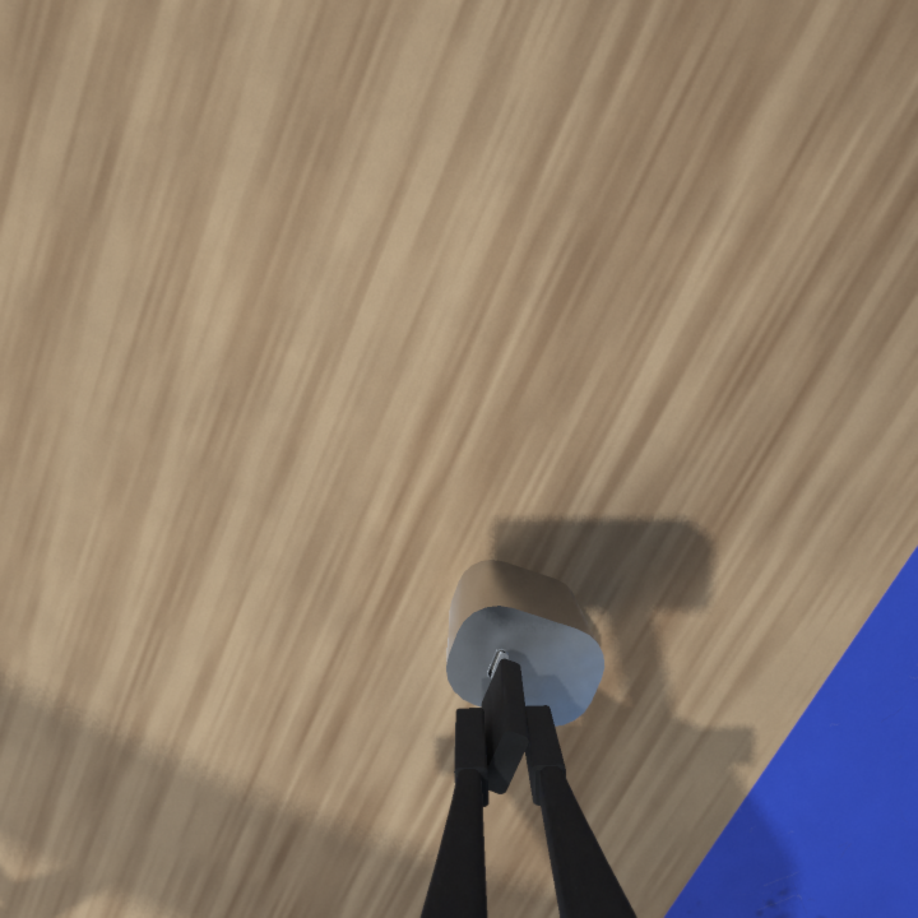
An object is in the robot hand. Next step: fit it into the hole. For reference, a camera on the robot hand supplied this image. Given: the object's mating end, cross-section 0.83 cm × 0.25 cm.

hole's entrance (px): (497, 664)
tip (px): (499, 666)
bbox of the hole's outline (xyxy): [488, 650, 506, 678]
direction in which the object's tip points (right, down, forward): [0.07, -0.15, 0.99]
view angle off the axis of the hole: 36°
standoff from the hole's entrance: 2.5 mm
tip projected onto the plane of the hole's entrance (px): (499, 659)
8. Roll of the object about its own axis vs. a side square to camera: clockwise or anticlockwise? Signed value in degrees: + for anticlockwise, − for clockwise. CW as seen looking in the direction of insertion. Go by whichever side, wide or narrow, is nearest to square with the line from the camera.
-24
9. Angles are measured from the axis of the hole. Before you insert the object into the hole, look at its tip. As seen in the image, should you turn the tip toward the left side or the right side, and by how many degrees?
The left side, 3 degrees
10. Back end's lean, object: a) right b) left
b
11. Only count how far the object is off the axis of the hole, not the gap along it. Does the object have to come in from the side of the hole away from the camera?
No
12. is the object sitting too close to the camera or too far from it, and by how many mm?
too close to the camera, 1.2 mm
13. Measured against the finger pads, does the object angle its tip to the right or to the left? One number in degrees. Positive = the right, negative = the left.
+3
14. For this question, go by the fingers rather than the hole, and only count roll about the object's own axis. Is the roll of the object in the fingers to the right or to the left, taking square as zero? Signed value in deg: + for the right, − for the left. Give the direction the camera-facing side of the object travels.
+24
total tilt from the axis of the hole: 3°
